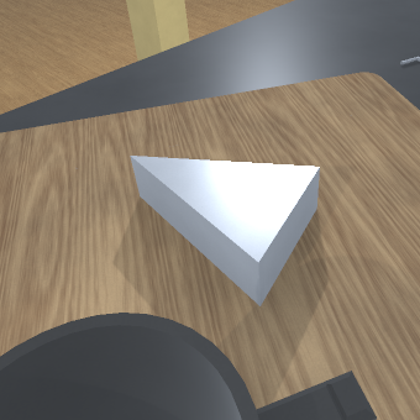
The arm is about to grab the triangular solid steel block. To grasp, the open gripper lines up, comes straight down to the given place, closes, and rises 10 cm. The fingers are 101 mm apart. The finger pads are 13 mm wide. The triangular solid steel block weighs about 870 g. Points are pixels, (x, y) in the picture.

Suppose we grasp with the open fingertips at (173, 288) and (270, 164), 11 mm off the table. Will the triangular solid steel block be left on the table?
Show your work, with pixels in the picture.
Way in: clear.
The fingers overlap it by 20 mm from their tips.
Width at the pads: 50 mm
Once gripped, the pads press on it about 20° from head-on.
Weight: about 870 g
Center of mass: (234, 211), 3 mm horizontally from the middle of where it's gripped
The pads can hold that.
Answer: No
